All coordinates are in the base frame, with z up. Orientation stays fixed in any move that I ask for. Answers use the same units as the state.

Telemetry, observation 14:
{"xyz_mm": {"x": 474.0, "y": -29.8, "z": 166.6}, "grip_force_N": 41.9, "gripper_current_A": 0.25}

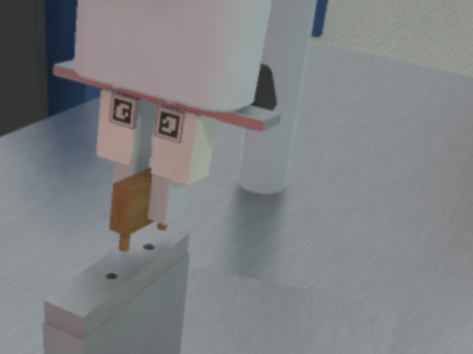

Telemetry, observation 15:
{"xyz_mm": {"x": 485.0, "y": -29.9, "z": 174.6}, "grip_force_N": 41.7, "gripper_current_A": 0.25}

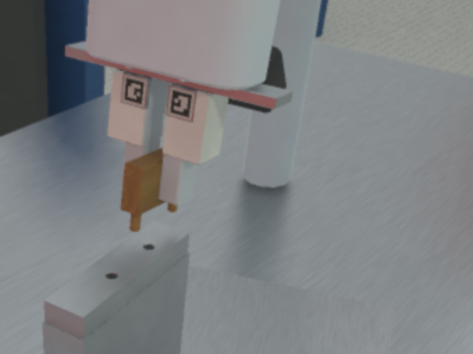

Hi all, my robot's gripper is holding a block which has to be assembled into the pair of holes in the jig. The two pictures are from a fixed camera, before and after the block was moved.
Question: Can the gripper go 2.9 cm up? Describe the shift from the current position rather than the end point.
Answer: {"x": 0.0, "y": 0.0, "z": 29.0}
